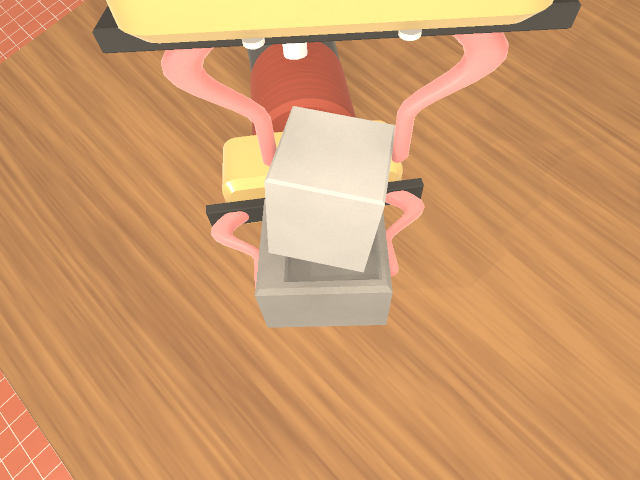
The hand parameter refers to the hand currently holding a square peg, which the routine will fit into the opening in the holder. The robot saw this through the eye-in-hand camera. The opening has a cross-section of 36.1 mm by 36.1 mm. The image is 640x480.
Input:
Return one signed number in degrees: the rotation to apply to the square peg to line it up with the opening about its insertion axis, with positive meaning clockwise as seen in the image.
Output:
-11

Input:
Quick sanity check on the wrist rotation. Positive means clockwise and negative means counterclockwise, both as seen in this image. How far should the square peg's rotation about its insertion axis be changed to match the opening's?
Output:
-11°

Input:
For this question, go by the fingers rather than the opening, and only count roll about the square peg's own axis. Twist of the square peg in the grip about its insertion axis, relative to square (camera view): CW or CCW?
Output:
CW

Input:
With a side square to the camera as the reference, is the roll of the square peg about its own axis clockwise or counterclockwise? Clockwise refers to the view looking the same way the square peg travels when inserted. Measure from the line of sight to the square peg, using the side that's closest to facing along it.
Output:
clockwise

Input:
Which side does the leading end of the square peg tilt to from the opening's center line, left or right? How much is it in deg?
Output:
left, 7 degrees

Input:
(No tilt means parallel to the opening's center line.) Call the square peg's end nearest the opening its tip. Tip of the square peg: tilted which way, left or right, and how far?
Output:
7° to the left
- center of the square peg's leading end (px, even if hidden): (324, 225)
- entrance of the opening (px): (331, 240)
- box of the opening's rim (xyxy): [286, 205, 379, 279]
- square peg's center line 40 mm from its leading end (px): (334, 150)
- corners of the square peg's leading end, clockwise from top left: (292, 186), (372, 202), (361, 271), (271, 252)
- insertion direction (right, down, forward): [0.05, 0.57, 0.82]
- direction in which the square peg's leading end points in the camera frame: [-0.07, 0.56, 0.82]
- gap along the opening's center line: 9.9 mm
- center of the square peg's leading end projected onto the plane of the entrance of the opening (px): (325, 240)
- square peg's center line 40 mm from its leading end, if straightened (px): (319, 150)
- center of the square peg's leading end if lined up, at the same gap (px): (331, 226)
